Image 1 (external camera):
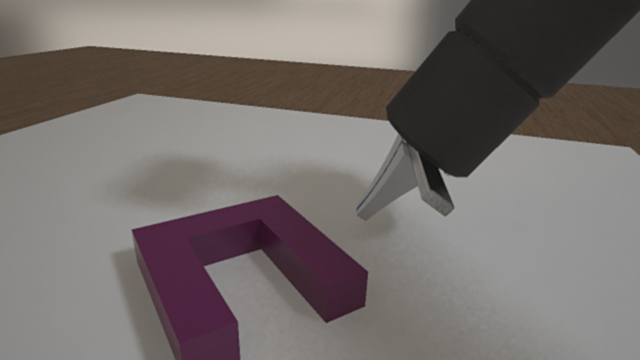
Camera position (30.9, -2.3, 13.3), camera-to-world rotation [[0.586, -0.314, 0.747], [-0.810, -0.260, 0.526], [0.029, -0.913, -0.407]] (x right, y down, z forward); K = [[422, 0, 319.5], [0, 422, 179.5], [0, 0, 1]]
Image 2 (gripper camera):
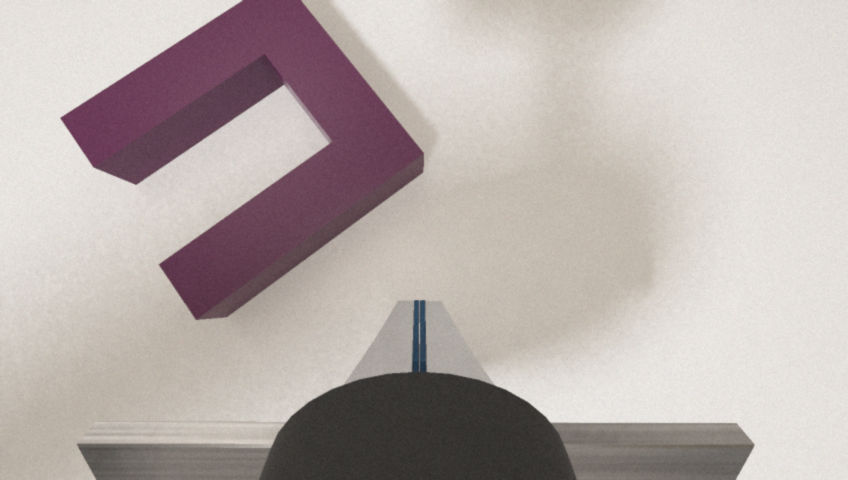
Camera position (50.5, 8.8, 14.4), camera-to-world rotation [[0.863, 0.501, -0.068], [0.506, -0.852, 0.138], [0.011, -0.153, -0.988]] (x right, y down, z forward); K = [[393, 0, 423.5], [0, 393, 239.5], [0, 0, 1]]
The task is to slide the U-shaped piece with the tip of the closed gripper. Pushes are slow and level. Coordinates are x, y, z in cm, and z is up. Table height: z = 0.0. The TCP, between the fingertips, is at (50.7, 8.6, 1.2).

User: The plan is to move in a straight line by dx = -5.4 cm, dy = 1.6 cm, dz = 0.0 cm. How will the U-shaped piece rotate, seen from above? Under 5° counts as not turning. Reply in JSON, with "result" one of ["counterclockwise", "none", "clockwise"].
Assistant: {"result": "none"}

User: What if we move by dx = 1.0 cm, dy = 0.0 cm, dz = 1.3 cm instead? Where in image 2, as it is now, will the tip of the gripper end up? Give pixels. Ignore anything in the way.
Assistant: (449, 326)
